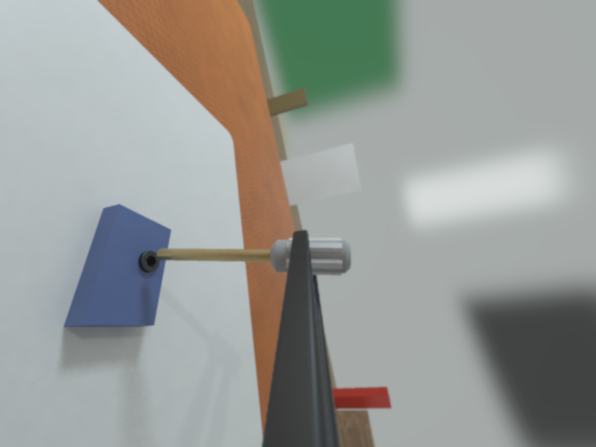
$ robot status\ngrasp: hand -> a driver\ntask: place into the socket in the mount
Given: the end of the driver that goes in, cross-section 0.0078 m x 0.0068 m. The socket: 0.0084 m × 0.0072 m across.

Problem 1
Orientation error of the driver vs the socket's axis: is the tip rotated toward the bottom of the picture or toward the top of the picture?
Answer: up
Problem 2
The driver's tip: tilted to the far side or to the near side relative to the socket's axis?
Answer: near side
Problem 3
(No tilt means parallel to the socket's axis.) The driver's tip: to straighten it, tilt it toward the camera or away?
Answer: Away, by 6°.
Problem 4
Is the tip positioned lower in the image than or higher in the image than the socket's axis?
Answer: higher
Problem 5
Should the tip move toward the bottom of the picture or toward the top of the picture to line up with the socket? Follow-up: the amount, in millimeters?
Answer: down, 3 mm
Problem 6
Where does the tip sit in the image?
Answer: (160, 254)
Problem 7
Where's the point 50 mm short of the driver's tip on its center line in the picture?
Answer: (234, 255)
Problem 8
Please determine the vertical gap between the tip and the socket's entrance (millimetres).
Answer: 10 mm
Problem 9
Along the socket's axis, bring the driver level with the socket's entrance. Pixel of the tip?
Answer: (148, 256)
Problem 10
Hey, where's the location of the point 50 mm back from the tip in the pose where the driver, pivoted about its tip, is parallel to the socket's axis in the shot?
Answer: (228, 241)
